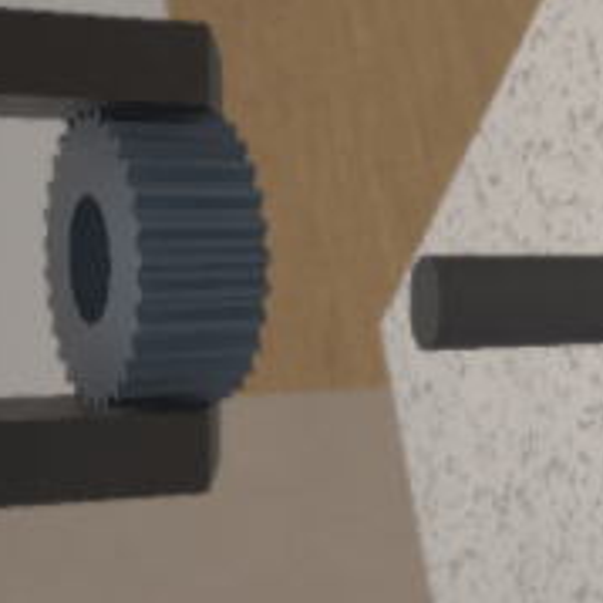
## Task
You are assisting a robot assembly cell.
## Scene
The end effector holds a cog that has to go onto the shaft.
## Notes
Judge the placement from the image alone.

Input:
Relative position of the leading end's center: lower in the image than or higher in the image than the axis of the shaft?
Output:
Higher
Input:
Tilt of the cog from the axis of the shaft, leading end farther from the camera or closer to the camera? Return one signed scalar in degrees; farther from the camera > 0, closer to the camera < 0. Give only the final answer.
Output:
8
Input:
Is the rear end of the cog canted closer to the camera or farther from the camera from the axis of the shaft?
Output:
Closer
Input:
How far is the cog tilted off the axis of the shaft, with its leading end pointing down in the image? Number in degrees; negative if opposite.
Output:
-2
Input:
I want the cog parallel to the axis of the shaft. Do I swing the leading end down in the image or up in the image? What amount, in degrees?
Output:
2° down
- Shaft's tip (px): (423, 302)
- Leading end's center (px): (212, 257)
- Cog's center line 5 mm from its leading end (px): (143, 258)
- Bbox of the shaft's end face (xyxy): [408, 254, 440, 351]
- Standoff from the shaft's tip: 17 mm
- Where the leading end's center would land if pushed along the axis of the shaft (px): (423, 257)
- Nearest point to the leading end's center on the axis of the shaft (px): (212, 306)
